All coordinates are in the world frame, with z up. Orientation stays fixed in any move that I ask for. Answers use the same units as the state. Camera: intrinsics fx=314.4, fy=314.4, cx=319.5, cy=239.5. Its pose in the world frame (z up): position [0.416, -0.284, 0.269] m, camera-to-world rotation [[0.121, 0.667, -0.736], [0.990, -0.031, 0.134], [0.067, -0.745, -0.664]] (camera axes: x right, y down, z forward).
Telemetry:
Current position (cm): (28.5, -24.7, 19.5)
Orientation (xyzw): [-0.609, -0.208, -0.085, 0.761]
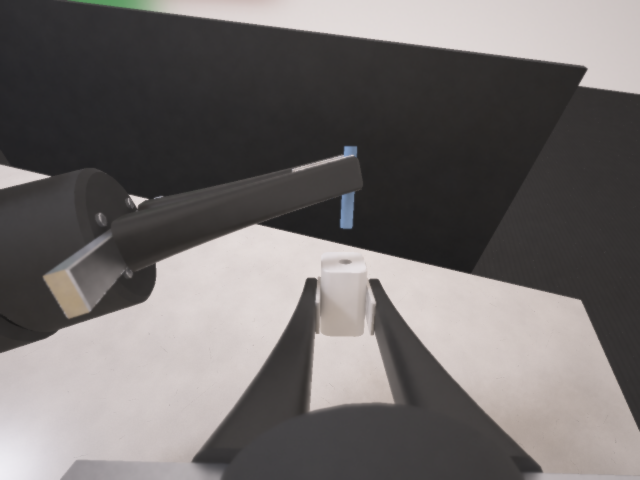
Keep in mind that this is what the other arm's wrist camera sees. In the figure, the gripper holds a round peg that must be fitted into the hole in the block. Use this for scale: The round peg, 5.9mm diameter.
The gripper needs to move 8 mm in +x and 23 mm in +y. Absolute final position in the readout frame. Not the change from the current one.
(29.3, -22.4, 19.5)
